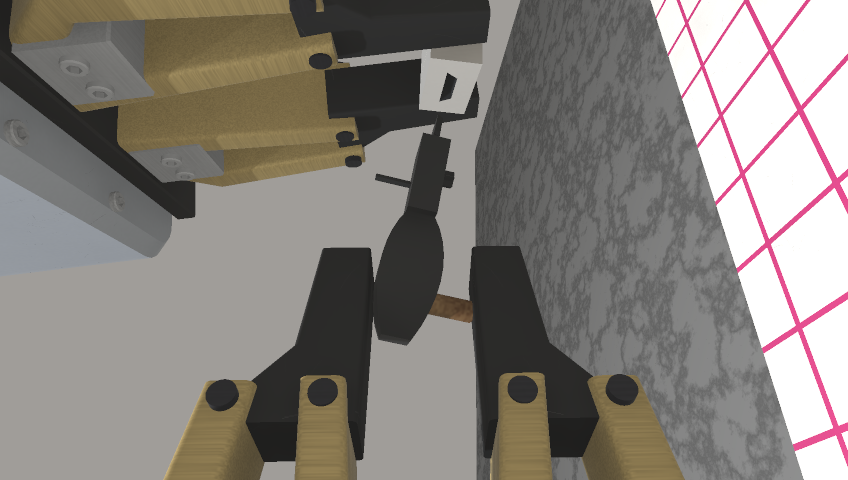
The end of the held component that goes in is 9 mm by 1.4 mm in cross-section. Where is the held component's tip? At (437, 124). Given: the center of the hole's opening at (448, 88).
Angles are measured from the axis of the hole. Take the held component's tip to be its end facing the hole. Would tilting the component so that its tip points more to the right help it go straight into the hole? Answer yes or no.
no
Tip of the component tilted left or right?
Right
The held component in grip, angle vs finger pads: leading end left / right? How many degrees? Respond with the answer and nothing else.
right, 11°
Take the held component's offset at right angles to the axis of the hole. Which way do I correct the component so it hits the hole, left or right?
right
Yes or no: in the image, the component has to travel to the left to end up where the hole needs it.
No
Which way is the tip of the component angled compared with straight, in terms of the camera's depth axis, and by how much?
Away from the camera, 2°
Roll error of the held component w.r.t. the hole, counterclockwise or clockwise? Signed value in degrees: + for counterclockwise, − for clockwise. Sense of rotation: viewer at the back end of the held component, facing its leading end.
-1
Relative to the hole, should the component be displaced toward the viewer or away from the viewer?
Toward the viewer
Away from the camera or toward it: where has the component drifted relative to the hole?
Away from it
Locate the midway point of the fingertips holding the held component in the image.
(421, 270)
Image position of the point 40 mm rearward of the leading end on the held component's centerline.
(403, 295)
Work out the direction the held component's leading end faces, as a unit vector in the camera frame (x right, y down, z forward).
[0.18, -0.92, 0.35]
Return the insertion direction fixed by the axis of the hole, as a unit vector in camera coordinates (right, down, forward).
[0.04, -0.95, 0.32]
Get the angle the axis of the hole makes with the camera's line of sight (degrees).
56°
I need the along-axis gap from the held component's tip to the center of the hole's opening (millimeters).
7.1 mm
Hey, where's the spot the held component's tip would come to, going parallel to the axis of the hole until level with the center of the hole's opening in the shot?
(438, 97)
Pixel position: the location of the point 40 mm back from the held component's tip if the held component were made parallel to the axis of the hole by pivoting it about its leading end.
(431, 300)
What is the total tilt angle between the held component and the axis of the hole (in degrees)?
8°
